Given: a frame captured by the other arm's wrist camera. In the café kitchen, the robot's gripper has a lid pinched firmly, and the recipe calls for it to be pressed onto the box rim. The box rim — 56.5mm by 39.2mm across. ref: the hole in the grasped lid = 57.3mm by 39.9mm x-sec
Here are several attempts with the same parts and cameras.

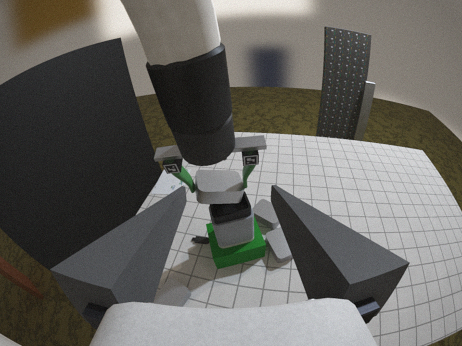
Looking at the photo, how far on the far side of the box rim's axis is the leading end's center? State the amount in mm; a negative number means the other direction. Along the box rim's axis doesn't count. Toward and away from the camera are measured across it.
7.9
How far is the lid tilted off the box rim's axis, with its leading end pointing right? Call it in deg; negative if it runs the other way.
-17
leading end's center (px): [217, 192]

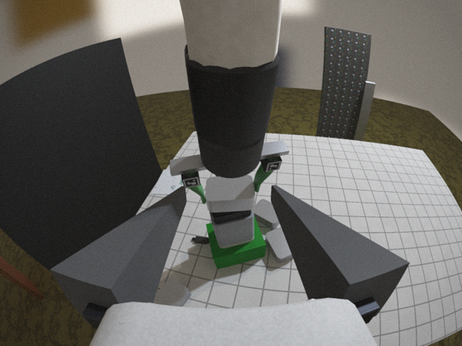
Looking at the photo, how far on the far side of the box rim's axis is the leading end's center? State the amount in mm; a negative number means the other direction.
-6.8
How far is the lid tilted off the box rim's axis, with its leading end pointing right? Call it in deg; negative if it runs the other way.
-3
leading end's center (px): [230, 198]
